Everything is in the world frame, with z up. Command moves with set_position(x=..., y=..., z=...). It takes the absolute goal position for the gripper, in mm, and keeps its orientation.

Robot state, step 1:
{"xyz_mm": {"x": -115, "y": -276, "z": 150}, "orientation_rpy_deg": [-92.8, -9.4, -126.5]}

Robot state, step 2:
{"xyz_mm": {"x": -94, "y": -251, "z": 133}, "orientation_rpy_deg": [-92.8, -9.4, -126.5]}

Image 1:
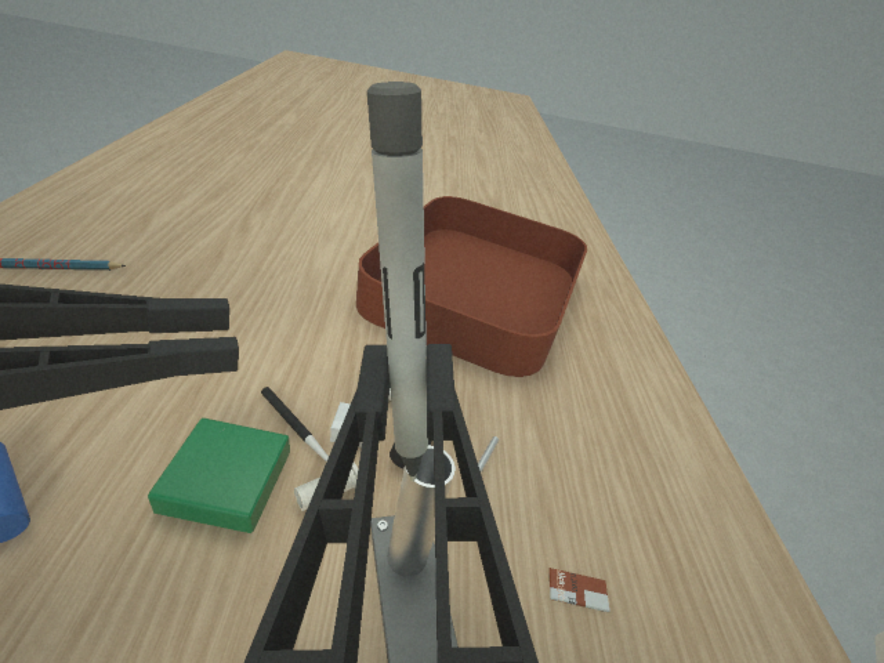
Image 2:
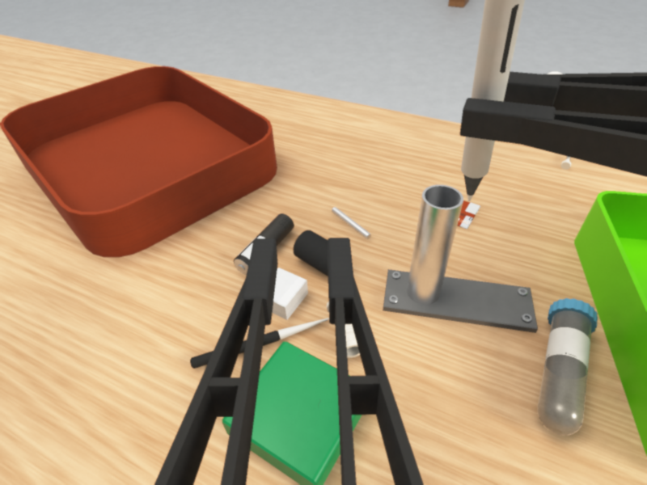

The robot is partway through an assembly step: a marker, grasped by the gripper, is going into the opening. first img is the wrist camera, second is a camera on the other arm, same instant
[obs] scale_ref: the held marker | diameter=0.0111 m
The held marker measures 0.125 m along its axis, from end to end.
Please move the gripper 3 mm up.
set_position(x=-94, y=-251, z=136)
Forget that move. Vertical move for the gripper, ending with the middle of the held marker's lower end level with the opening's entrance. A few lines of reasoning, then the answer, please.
Now at {"x": -94, "y": -251, "z": 133}
Move by {"x": 0, "y": 0, "z": -7}
x: -94 + 0 = -94
y: -251 + 0 = -251
z: 133 - 7 = 126
Answer: set_position(x=-94, y=-251, z=126)
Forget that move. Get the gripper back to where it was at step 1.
set_position(x=-115, y=-276, z=150)
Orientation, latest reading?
[-92.8, -9.4, -126.5]
